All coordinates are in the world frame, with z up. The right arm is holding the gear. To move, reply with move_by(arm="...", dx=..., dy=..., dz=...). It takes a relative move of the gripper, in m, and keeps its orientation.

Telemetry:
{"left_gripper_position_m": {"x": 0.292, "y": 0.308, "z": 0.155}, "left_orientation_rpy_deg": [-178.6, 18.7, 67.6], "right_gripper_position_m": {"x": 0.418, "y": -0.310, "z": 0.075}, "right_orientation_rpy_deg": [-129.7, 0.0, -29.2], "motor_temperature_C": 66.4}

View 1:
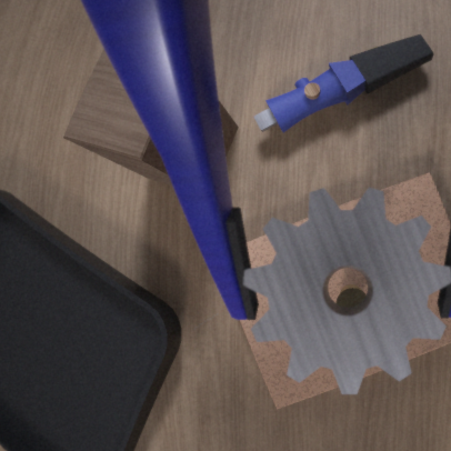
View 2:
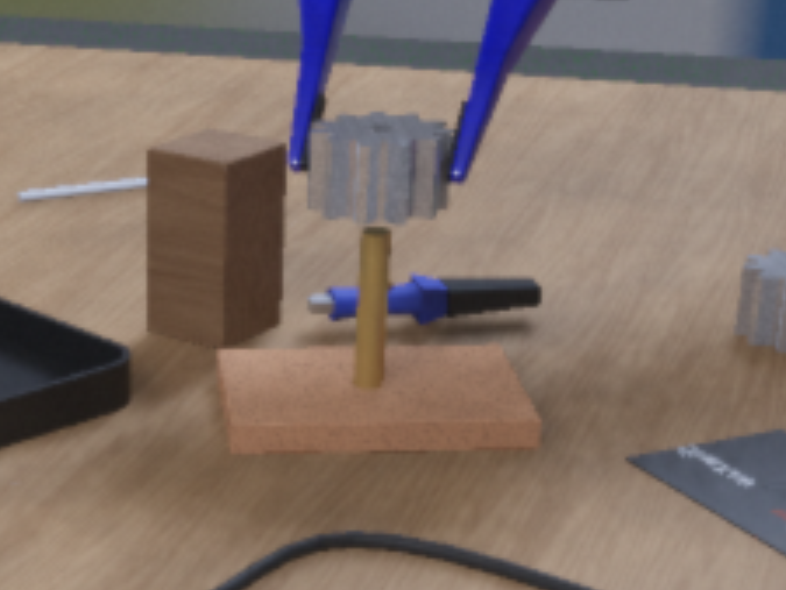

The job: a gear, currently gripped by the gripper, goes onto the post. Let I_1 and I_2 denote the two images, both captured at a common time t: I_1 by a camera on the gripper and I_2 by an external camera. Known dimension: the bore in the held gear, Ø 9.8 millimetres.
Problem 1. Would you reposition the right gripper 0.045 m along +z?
move_by(arm="right", dx=0.000, dy=0.000, dz=0.045)
